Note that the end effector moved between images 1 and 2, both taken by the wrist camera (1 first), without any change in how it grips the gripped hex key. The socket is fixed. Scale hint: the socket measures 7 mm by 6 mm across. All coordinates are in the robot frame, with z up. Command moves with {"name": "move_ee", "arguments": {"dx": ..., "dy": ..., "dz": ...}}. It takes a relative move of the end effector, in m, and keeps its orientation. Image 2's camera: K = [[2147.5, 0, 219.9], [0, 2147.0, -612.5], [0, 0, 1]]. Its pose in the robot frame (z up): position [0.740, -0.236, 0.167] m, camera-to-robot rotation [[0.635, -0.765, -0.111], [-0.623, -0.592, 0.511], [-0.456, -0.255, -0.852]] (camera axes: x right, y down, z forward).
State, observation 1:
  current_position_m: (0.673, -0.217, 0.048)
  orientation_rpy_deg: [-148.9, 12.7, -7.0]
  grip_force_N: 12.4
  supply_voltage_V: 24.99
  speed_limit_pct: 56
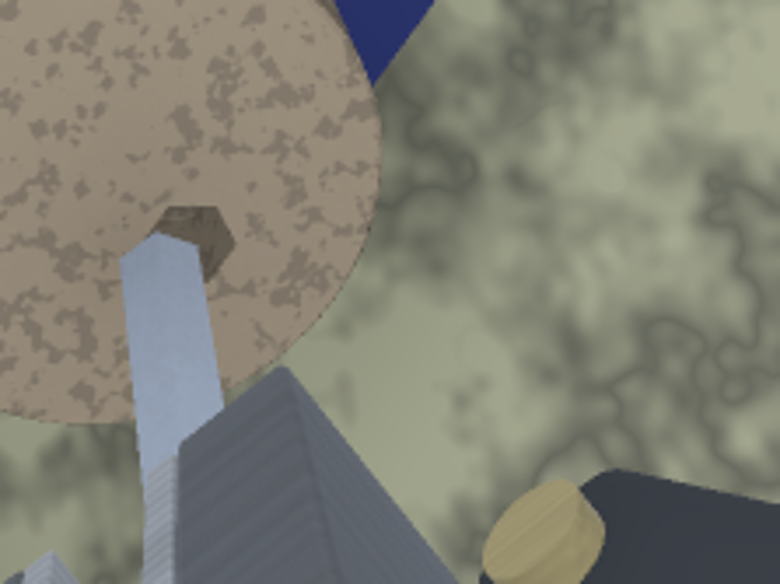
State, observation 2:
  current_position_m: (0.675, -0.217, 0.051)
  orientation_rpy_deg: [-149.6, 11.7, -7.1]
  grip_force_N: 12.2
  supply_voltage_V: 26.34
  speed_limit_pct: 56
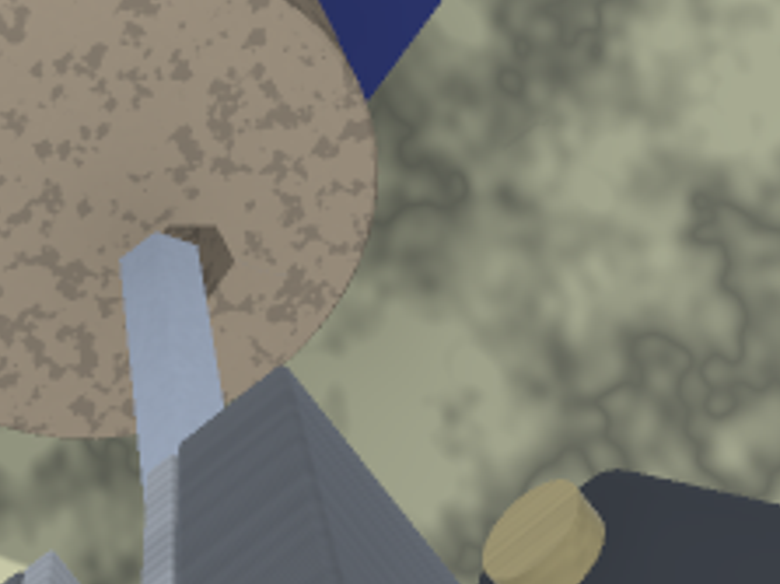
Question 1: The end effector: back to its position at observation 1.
{"name": "move_ee", "arguments": {"dx": -0.002, "dy": 0.000, "dz": -0.003}}
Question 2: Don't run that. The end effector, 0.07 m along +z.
{"name": "move_ee", "arguments": {"dx": 0.000, "dy": 0.000, "dz": 0.070}}
